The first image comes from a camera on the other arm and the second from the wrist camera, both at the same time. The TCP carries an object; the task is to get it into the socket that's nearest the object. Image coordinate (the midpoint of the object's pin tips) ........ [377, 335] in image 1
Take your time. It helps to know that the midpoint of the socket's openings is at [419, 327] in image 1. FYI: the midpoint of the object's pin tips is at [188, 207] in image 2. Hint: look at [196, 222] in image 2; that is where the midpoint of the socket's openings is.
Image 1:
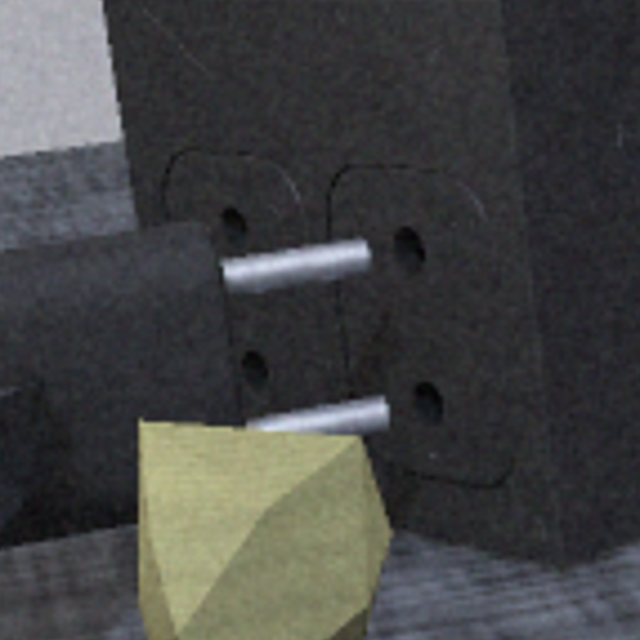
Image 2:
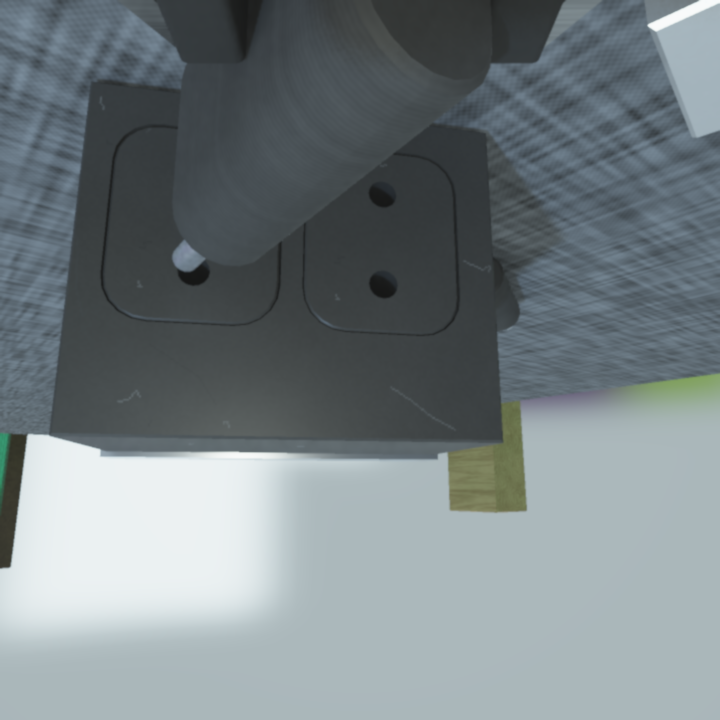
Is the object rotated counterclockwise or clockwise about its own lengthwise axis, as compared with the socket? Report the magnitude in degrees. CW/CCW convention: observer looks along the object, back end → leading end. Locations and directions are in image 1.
0°
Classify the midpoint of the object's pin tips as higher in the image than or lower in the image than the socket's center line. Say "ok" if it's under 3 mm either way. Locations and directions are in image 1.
ok
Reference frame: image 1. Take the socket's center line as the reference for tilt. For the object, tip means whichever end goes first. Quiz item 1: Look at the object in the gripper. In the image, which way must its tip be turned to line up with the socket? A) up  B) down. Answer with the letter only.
A
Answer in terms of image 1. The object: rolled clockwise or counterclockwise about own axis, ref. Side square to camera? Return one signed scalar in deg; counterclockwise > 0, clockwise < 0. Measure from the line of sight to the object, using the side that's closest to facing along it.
-13
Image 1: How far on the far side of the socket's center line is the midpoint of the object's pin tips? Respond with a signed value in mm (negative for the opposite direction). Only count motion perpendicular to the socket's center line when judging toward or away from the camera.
-1.1
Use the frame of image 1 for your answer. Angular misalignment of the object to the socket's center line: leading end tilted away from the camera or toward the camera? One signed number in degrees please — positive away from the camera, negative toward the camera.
-21
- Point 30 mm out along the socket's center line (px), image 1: [211, 388]
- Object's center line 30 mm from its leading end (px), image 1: [124, 379]
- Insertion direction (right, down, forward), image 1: [0.73, -0.27, 0.63]
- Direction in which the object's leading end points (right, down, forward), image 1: [0.93, -0.19, 0.32]
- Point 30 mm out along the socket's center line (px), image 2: [180, 121]
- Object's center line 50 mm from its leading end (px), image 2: [342, 11]
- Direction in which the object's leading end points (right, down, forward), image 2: [-0.55, 0.17, 0.81]
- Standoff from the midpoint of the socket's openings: 6.9 mm
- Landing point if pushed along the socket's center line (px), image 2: [191, 225]
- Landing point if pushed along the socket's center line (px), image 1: [423, 321]
